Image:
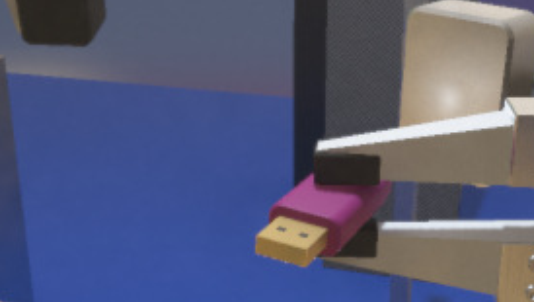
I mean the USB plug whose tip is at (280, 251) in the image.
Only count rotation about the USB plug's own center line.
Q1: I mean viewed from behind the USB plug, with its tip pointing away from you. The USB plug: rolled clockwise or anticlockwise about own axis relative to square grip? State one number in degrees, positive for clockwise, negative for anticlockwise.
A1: -6
